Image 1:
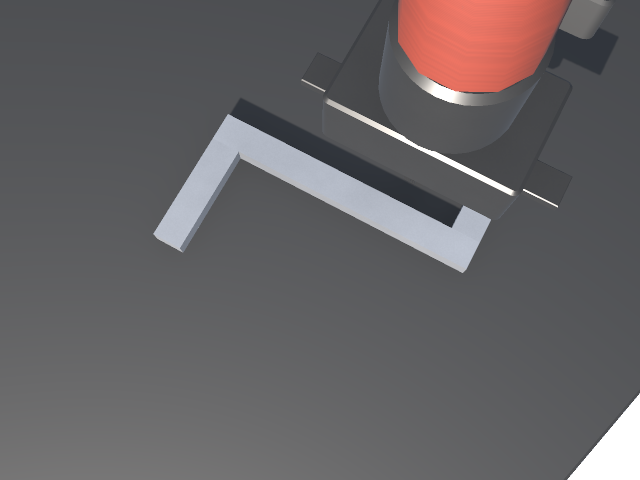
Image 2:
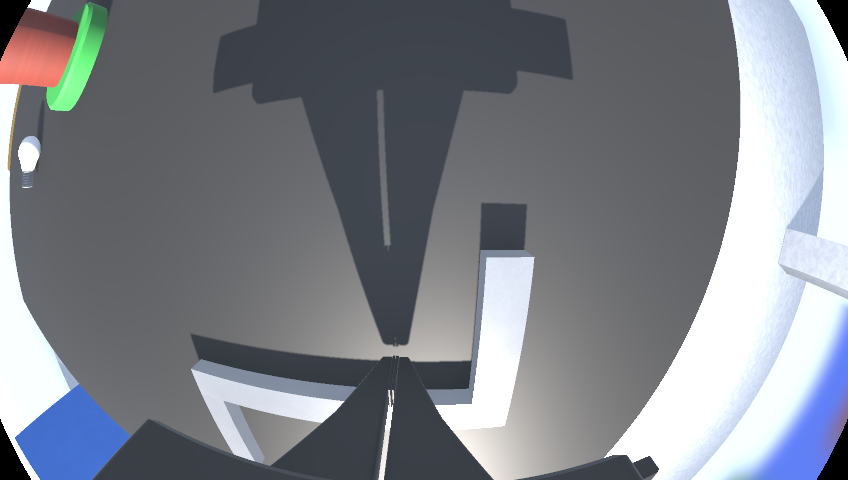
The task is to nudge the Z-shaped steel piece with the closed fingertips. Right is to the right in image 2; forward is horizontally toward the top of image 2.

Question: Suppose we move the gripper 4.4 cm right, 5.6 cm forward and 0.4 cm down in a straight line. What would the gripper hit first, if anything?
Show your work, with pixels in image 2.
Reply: Path of the gripper's tip: (396, 364) to (517, 219)
Height above the table: 0.6 cm to 0.2 cm
After 4.0 cm, a finger hits the Z-shaped steel piece at (485, 284).
Answer: The Z-shaped steel piece
